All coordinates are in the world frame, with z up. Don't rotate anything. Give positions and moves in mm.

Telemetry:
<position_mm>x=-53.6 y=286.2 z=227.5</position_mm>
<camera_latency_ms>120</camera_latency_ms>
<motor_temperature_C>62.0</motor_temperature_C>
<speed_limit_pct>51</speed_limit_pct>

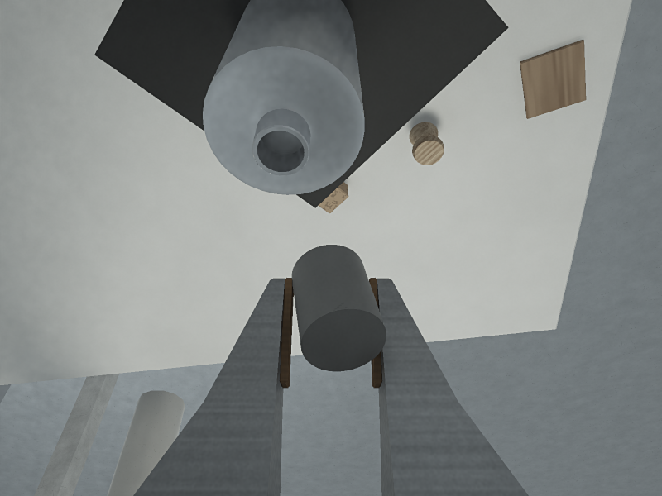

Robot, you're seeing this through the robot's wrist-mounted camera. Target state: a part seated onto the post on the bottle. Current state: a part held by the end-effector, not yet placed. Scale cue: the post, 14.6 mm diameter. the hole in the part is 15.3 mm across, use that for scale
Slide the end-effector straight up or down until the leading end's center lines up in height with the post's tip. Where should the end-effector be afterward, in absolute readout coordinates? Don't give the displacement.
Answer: x=-53.6 y=286.2 z=207.3
